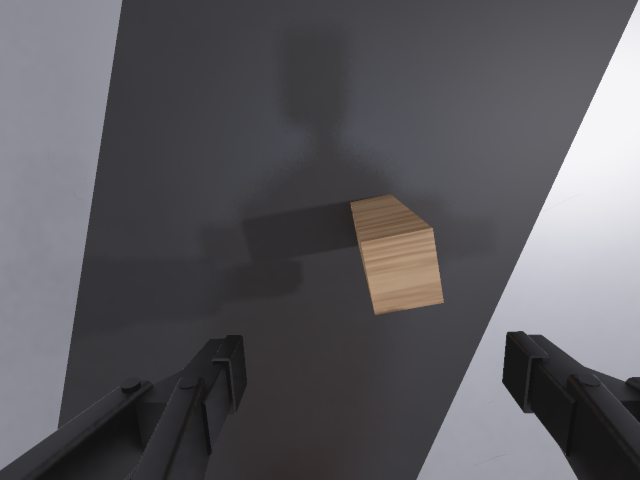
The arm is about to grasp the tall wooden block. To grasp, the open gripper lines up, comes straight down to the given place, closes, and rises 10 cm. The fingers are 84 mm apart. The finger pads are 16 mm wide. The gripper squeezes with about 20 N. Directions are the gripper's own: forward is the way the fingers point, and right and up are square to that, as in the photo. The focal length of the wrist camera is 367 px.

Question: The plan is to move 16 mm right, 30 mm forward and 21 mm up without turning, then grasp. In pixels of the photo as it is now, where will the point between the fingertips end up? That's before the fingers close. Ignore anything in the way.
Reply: (404, 268)

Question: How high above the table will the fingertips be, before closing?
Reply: 103 mm

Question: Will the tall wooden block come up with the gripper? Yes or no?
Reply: Yes

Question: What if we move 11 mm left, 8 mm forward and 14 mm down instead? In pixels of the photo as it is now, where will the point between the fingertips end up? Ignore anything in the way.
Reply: (338, 381)

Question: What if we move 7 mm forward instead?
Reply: (371, 348)

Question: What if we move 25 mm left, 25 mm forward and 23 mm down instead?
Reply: (304, 374)

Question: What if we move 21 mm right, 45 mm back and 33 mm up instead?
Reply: (509, 330)

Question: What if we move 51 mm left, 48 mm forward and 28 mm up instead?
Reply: (245, 243)

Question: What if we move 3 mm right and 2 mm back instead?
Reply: (381, 362)

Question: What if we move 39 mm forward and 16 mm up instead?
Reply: (363, 274)

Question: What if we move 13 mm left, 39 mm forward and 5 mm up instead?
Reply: (332, 298)
